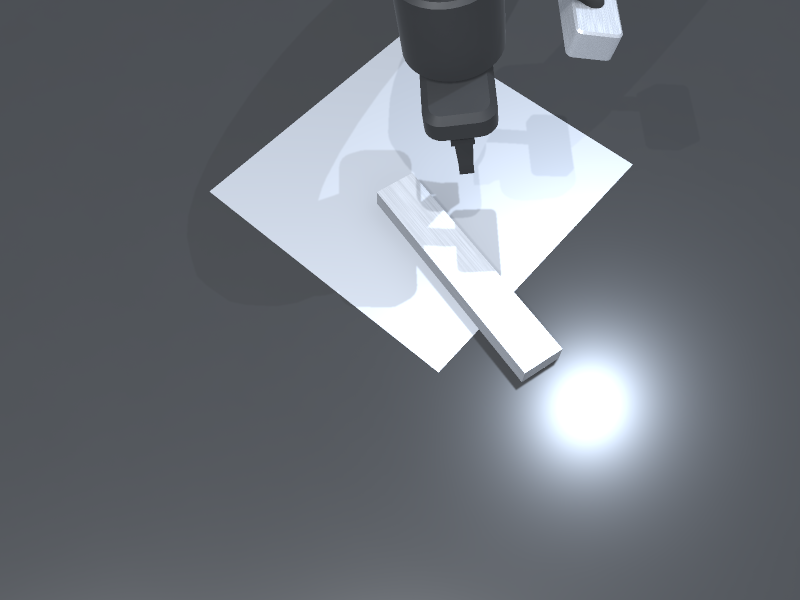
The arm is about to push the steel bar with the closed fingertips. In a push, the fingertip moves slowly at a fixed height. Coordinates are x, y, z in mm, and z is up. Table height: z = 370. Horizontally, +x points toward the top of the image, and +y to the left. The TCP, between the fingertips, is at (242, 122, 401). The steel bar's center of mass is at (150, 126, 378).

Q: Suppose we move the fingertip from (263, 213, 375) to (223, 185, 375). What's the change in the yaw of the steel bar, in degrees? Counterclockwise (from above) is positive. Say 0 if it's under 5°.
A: 0
